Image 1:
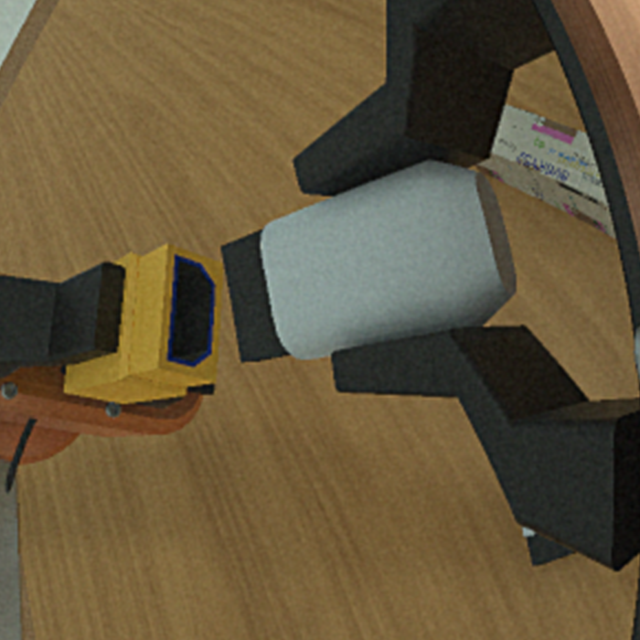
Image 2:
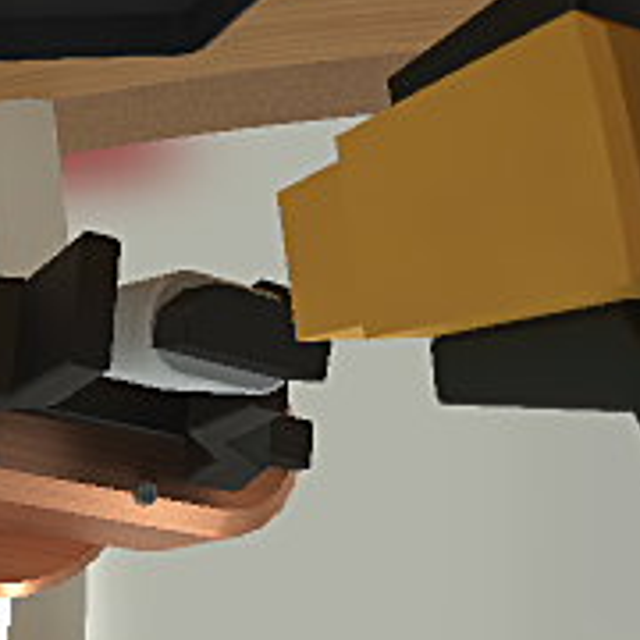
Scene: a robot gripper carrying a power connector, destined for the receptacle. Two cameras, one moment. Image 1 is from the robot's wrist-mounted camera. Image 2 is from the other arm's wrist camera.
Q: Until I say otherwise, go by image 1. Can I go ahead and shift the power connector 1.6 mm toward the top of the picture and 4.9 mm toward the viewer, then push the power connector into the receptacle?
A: Not yet. That move goes the wrong way. Tilt the power connector's back end 7 degrees toward the viewer, pivoting on its tip. Roll it 15 degrees clockwise, as seen from its back end. Shift the power connector 1.6 mm toward the top of the picture and 4.9 mm away from the viewer. Then guide it straight in.
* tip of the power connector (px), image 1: (246, 304)
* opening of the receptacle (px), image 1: (192, 312)
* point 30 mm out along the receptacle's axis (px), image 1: (294, 279)
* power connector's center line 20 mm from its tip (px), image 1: (338, 276)
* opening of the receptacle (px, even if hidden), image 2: (391, 266)
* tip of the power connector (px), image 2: (264, 330)
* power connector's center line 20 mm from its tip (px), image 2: (196, 335)
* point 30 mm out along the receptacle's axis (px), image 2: (251, 311)
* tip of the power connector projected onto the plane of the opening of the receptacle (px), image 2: (368, 301)
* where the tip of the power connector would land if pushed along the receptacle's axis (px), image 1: (177, 325)

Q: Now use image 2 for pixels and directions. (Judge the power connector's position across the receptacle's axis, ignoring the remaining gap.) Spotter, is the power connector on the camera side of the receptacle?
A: Yes
